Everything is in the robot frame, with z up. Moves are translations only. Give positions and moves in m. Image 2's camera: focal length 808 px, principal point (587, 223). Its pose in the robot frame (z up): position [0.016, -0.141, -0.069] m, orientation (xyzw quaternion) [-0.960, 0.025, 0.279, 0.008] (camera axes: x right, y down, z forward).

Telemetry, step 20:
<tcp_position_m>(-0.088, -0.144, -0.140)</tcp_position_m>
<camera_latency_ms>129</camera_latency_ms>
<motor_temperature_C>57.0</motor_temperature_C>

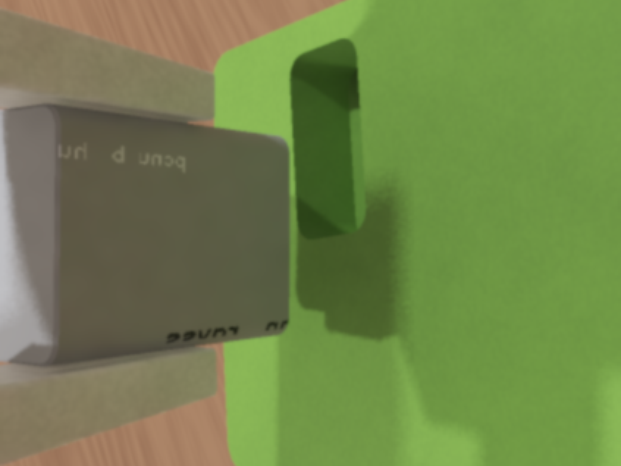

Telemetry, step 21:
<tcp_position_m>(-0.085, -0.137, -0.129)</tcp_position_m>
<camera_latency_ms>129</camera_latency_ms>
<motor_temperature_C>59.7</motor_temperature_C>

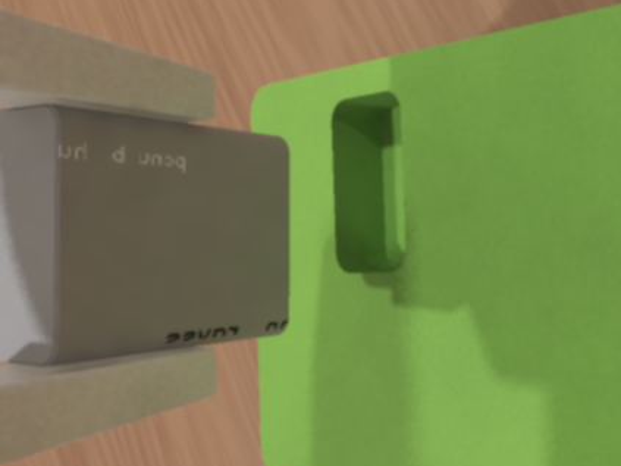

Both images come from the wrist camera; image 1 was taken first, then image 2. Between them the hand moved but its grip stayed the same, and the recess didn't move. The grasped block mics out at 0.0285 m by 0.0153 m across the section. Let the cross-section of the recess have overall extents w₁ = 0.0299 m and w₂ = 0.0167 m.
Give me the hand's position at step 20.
(-0.088, -0.144, -0.140)
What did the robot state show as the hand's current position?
(-0.085, -0.137, -0.129)
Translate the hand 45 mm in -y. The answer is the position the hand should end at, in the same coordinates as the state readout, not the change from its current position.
(-0.085, -0.182, -0.129)
